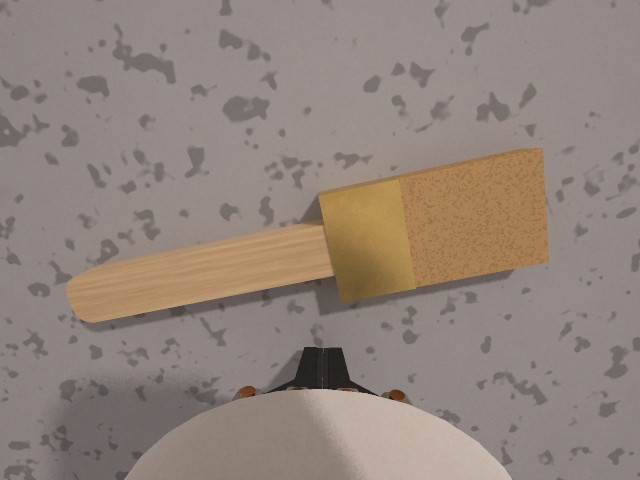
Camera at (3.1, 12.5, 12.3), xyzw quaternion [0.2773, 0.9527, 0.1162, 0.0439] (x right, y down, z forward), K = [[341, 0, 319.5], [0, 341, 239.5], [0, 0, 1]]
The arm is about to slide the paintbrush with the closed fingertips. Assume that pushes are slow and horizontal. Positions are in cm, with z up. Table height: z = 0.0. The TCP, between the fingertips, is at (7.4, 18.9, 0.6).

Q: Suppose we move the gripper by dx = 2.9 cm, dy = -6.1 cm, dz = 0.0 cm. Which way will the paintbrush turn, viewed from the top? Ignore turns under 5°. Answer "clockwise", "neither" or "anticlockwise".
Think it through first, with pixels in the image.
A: The push goes from (322, 357) to (164, 268).
In the image, it goes mostly left.
The center of mass is at (332, 245).
The push's line passes below the center of mass.
Pushing left, below the center of mass, turns it clockwise.
Answer: clockwise
